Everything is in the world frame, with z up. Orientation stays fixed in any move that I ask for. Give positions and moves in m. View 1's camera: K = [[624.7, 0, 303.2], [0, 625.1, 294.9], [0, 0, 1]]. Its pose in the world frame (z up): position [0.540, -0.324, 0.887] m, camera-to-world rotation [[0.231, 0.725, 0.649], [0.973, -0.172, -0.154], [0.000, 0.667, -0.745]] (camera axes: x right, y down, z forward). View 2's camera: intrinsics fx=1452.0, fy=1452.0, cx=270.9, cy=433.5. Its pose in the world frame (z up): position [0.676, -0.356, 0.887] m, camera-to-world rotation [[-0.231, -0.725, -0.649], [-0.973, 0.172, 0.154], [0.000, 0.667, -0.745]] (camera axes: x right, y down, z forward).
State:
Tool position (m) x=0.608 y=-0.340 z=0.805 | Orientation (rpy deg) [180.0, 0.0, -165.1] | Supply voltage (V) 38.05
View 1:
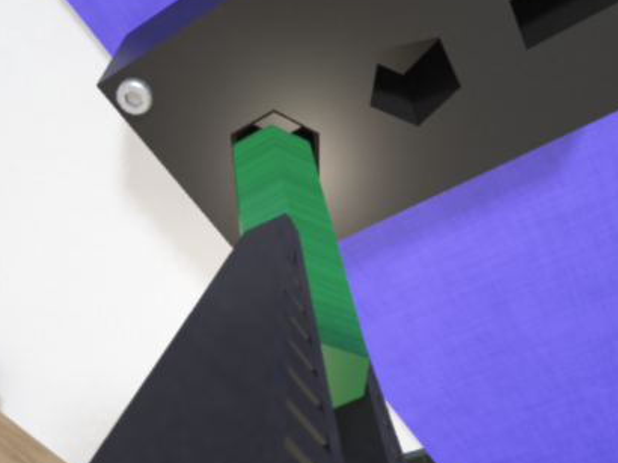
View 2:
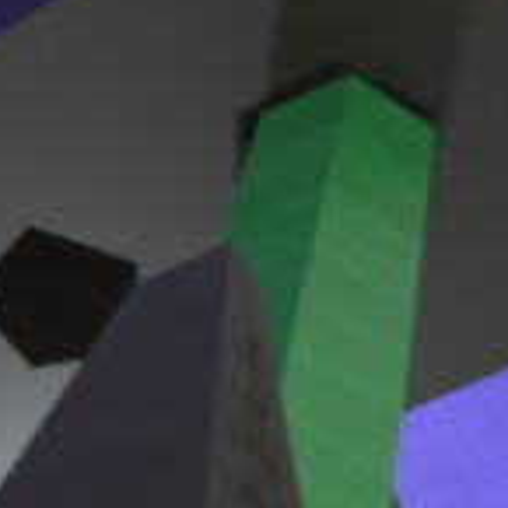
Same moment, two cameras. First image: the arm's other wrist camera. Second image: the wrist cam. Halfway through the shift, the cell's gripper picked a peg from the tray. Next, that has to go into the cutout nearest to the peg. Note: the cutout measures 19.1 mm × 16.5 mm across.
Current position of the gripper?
x=0.608 y=-0.340 z=0.805

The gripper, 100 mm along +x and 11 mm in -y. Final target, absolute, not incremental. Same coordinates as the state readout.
x=0.708 y=-0.351 z=0.805
